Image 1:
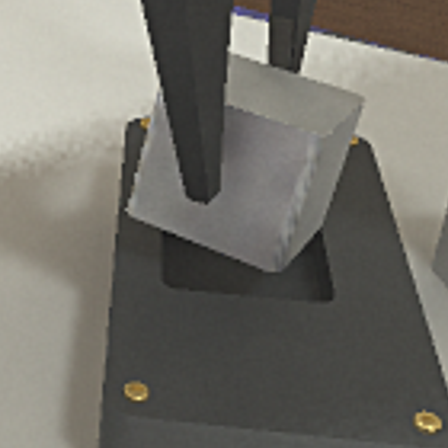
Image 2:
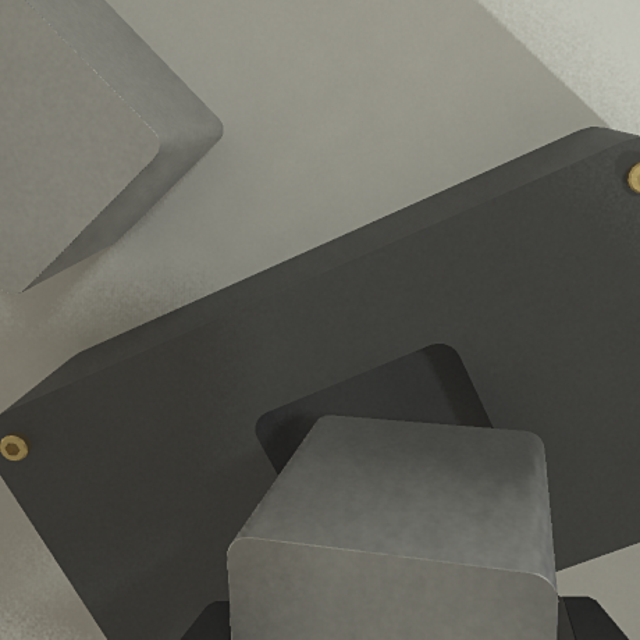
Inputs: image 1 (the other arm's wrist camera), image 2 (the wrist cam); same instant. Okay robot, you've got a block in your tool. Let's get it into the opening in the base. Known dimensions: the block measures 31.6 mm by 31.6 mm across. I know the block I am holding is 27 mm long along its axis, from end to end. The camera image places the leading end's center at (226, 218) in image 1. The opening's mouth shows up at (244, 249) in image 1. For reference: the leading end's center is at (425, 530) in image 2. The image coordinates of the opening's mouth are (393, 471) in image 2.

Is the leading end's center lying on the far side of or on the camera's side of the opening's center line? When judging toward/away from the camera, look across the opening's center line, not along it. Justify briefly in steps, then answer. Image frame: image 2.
Image 2: leading end at (425, 530), opening at (393, 471)
Image 1: leading end at (226, 218), opening at (244, 249)
Let g be the gap along the axis, d the offset away from image 2's camera, and s the offset to the right in image 2
s ≈ 4.7 mm
In image 2 it looks 7.2 mm out along the axis: 0.56 g + 0.83 d - 0.03 s = 7.2
In image 1 it looks 5.5 mm out along the axis: 0.85 g + 0.16 d - 0.51 s = 5.5
Solving: g = 8.7 mm, d = 3.0 mm
So: far side
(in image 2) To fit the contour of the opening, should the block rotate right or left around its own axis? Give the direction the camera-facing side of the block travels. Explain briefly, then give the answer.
Across its leading end, its midline runs from (316, 517) to (542, 543)
Matched to the opening, that would run from (326, 559) to (533, 498)
So it's rolled about 24° right
So: left
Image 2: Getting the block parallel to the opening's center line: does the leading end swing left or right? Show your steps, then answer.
Leading end at (425, 530)
10 mm back along its center line: (413, 579)
If it were straight, that would be at (426, 586)
The difference has a component of 12.9 px left
At about 8.12 px/mm, that's 12.9 / 8.12 = 1.6 mm
Its back end leans asin(1.6 / 10) = 9° that way, so its leading end points right
So: left
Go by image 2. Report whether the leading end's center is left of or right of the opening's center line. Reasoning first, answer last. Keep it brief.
Leading end at (425, 530), opening at (393, 471)
Gap along the axis ≈ 8.7 mm
Pushed straight in, it lands at (424, 490)
Its miss has a component of 30.8 px right
Scale that way ≈ 6.58 px/mm
Offset = 30.8 / 6.58 = 4.7 mm
So: right
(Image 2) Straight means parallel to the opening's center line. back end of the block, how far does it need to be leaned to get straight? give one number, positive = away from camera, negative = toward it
+4°
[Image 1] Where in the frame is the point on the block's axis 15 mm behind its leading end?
(247, 149)
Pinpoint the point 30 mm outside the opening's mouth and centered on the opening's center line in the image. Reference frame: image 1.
(266, 116)
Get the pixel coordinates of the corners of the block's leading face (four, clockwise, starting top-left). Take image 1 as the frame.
(122, 213), (183, 169), (324, 222), (277, 276)
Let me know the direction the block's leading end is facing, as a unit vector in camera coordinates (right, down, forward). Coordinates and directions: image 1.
[-0.17, 0.87, 0.46]
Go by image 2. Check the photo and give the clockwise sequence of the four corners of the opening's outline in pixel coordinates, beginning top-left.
(247, 420), (450, 336), (537, 522), (343, 593)
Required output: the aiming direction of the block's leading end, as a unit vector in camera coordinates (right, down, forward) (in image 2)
[0.20, -0.14, 0.97]
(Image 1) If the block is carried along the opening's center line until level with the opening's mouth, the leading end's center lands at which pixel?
(221, 254)
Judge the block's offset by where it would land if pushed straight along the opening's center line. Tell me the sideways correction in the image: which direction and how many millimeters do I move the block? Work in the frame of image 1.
Right, 4.3 mm
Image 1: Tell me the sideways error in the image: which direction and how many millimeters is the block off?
Left, 4.3 mm
